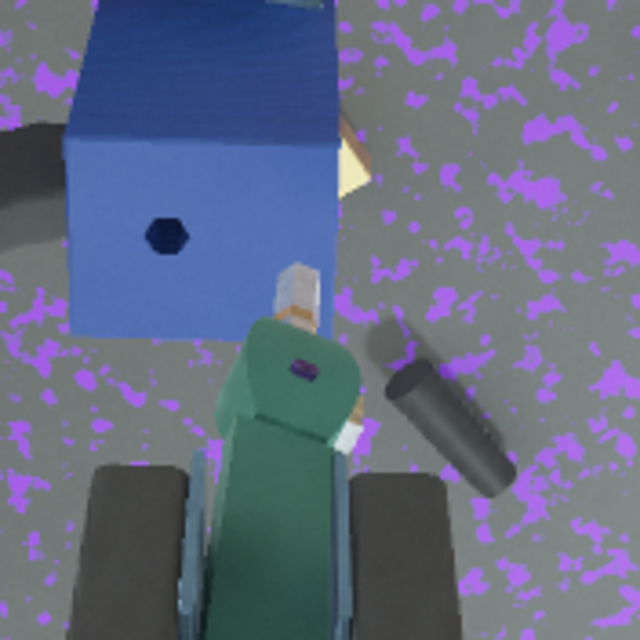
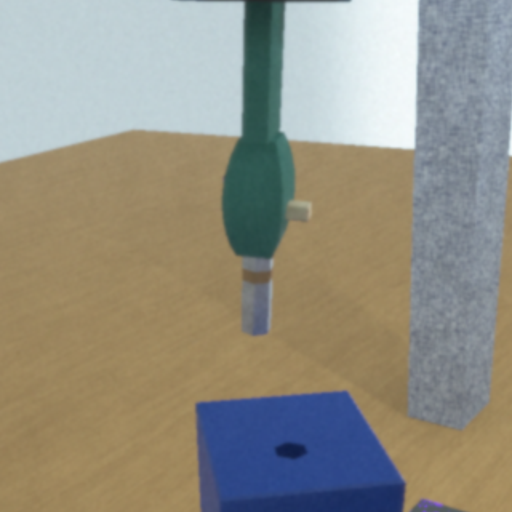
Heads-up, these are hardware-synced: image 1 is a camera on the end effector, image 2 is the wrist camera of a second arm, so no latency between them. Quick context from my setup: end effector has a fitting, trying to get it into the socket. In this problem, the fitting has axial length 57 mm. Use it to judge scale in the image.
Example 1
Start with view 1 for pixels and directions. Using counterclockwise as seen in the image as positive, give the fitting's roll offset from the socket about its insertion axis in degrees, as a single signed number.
-20.4
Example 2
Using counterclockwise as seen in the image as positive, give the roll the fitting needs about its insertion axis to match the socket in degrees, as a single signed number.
20.4
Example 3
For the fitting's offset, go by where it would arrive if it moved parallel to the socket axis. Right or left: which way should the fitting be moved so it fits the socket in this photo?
left
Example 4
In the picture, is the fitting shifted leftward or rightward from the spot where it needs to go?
It's shifted rightward.
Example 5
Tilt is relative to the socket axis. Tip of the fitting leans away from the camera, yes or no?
No
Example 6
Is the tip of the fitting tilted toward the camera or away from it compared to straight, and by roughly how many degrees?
Toward the camera, 1.7°
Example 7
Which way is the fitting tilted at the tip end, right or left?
Right
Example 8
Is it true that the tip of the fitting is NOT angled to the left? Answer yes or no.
yes
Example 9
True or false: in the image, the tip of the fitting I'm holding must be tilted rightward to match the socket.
False
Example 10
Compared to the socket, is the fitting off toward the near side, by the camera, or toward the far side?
Toward the near side, 2.4 mm.
